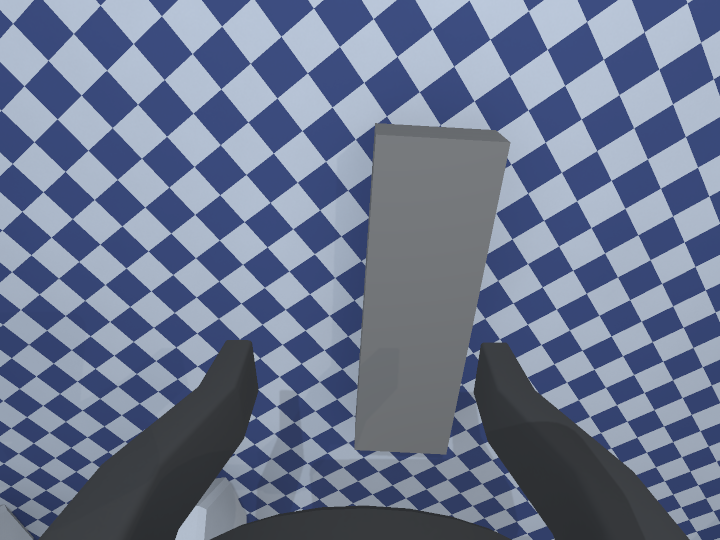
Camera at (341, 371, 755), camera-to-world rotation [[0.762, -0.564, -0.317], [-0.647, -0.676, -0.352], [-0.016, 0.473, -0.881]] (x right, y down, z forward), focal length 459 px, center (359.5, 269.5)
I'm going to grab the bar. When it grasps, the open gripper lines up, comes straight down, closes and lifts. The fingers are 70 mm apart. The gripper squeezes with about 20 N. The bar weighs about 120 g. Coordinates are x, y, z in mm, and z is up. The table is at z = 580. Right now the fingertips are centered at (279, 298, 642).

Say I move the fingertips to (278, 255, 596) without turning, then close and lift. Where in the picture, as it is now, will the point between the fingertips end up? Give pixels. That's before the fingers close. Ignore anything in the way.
(427, 357)

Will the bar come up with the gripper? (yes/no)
yes
